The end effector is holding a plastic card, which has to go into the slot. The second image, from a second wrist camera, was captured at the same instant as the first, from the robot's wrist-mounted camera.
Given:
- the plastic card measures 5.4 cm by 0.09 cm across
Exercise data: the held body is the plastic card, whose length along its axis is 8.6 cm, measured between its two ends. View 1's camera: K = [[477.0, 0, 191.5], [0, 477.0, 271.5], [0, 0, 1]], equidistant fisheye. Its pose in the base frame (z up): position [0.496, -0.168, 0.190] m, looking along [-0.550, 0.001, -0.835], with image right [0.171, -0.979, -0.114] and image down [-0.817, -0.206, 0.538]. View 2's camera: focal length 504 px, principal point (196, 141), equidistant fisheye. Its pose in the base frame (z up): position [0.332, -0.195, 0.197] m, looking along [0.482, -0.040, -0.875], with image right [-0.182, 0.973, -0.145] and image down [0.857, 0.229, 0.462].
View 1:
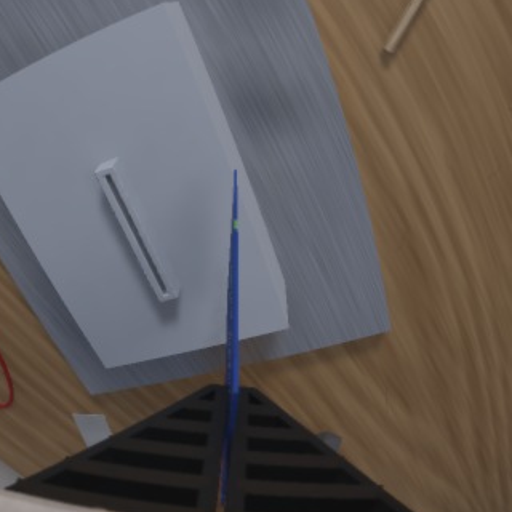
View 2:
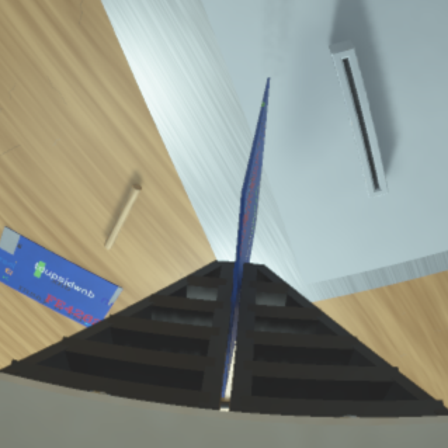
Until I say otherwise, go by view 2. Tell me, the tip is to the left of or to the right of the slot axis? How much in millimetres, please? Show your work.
Tip at (262, 152), slot at (363, 128)
Gap along the axis ≈ 9.5 mm
Pushed straight in, it lands at (263, 139)
Its miss has a component of 101.5 px left
Scale that way ≈ 2.73 px/mm
Offset = 101.5 / 2.73 = 37.2 mm
So: Left, 37.2 mm
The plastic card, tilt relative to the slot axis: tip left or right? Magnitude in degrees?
Right, 1 degree
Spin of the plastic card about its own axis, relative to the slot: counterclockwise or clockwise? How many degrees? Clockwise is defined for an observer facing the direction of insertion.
Clockwise, 22 degrees
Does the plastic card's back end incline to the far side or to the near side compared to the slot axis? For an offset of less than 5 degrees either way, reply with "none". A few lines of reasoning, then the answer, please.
Tip at (262, 152)
50 mm back along its center line: (249, 223)
If it were straight, that would be at (255, 242)
The difference has a component of 18.6 px to the near side
At about 3.03 px/mm, that's 18.6 / 3.03 = 6.1 mm
Its back end leans asin(6.1 / 50) = 7° that way, so its tip points to the far side
So: Near side
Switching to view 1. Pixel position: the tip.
(231, 237)
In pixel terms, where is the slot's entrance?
(137, 238)
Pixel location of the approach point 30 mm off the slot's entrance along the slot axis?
(118, 282)
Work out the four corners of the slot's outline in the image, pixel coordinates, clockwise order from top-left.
(104, 178), (109, 176), (167, 293), (163, 294)
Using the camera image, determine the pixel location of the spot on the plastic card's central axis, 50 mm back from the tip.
(230, 344)
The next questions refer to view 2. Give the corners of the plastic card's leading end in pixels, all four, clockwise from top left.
(267, 81), (269, 81), (257, 216), (254, 215)
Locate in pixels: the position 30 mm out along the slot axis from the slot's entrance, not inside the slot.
(377, 171)
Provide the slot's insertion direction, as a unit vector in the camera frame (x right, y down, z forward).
[0.14, -0.46, 0.88]
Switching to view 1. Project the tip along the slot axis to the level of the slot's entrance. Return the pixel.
(232, 225)
